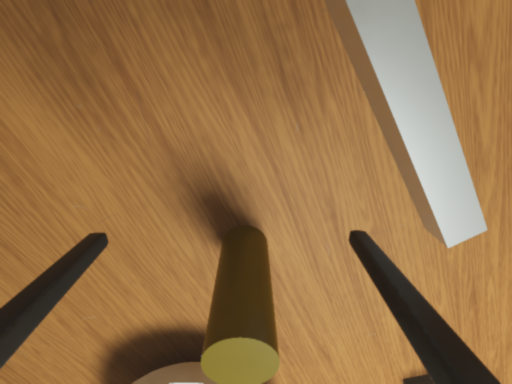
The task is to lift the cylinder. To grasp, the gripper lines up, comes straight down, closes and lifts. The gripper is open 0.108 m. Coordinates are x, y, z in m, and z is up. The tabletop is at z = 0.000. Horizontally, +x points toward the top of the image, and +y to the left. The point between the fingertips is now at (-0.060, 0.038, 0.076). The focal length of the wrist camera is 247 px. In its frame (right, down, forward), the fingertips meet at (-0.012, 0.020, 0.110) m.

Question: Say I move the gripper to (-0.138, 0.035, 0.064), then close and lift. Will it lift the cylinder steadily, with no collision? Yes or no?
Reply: No

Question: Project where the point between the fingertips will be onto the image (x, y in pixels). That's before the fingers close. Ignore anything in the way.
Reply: (242, 330)

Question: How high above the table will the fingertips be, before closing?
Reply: 0.064 m

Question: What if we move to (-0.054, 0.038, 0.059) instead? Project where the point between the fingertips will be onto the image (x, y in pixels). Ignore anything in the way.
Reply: (231, 207)

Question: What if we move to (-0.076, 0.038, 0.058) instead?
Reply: (233, 242)

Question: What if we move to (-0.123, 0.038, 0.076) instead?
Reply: (234, 332)

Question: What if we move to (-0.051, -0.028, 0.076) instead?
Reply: (379, 218)

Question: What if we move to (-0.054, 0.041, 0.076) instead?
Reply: (222, 225)

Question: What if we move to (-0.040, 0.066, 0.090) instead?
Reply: (146, 213)

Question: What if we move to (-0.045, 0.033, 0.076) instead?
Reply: (240, 207)
